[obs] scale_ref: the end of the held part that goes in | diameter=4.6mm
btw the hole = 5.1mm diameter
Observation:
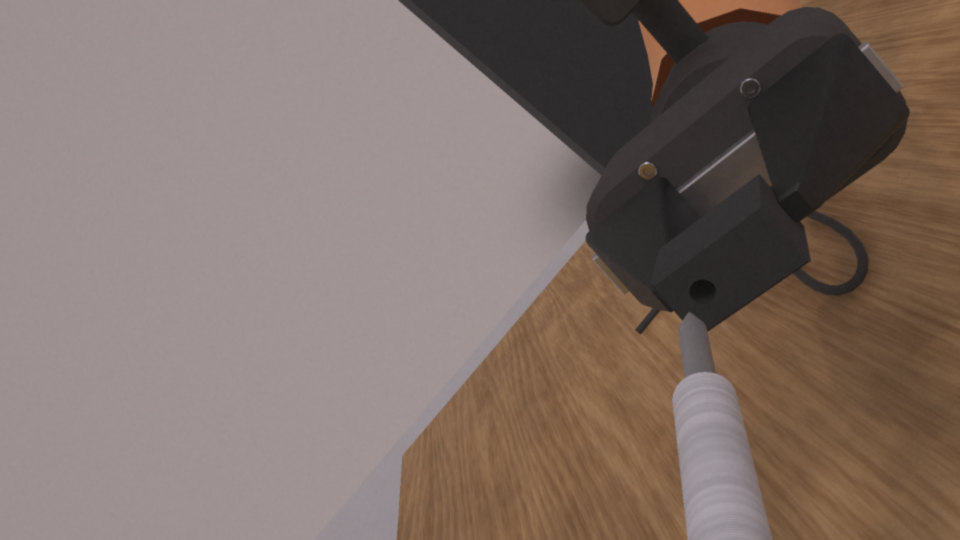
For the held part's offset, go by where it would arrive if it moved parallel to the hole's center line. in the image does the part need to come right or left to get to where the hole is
right
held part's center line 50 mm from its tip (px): (719, 481)
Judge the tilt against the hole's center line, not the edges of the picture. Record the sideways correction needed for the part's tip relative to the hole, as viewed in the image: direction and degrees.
Right, 7°
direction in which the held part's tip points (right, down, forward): [0.14, -0.35, 0.92]
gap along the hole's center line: 22.8 mm
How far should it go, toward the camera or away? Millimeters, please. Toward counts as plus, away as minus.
-4.9 mm
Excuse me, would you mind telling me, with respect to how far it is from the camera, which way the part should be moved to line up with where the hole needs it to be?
Farther from the camera
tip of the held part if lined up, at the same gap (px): (697, 341)
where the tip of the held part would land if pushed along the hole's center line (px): (695, 267)
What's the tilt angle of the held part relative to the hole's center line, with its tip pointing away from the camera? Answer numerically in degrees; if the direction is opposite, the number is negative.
1
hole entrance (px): (702, 291)
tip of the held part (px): (689, 314)
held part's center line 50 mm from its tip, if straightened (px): (667, 478)
